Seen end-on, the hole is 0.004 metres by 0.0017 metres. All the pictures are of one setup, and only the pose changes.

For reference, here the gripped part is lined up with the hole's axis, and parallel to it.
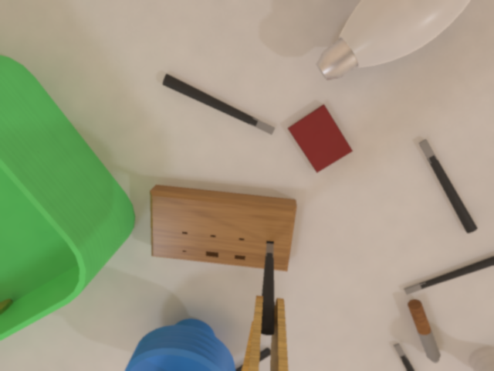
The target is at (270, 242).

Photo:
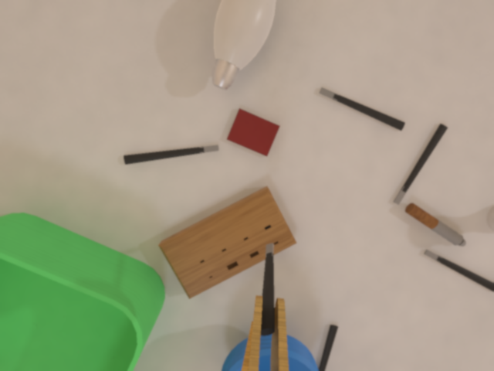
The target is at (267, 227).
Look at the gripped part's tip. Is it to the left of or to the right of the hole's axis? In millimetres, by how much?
left, 2.0 mm
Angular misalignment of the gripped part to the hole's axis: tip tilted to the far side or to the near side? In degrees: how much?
near side, 11°

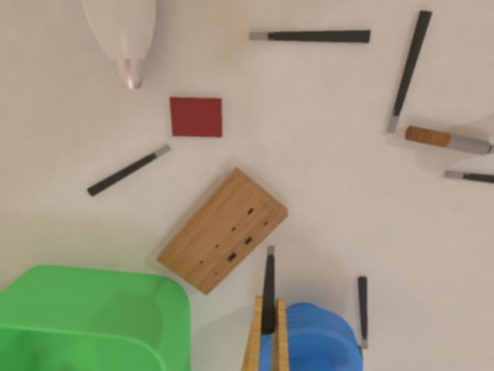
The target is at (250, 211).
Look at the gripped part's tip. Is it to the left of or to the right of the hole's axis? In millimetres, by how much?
right, 12.4 mm
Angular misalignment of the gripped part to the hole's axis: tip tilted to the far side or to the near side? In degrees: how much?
far side, 2°

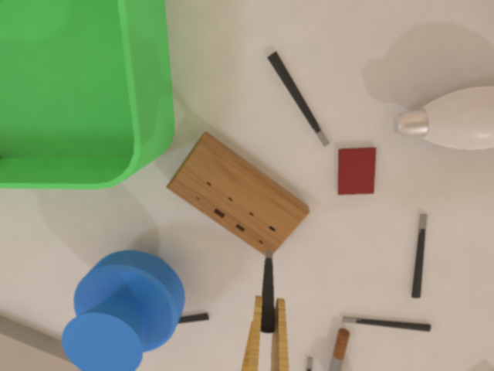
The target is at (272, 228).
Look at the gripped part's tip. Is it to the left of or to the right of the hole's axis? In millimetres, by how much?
left, 1.4 mm
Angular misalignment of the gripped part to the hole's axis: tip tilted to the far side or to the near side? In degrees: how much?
far side, 2°

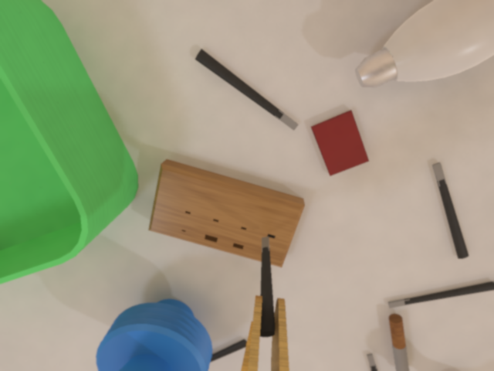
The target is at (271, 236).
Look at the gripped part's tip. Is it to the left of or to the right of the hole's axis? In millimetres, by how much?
left, 2.9 mm
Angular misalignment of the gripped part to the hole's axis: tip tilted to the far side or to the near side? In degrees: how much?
near side, 5°

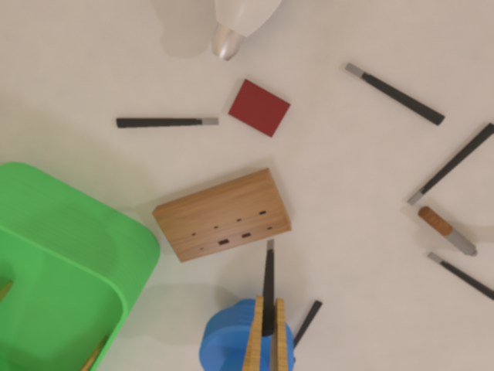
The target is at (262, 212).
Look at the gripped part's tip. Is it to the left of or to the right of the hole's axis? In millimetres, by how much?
right, 5.7 mm
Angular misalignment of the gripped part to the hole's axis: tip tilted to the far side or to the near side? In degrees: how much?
far side, 1°

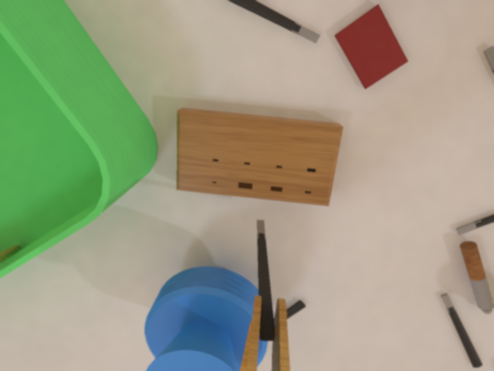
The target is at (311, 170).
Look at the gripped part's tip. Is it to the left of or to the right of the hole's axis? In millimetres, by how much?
left, 25.2 mm
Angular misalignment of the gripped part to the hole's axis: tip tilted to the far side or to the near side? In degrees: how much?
near side, 19°

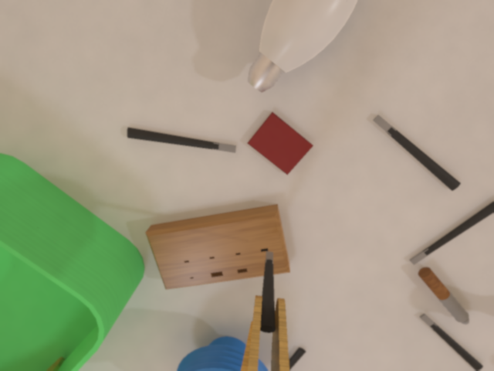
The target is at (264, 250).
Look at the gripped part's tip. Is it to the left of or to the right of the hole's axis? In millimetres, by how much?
right, 2.7 mm
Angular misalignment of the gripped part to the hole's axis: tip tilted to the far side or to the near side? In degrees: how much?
far side, 6°
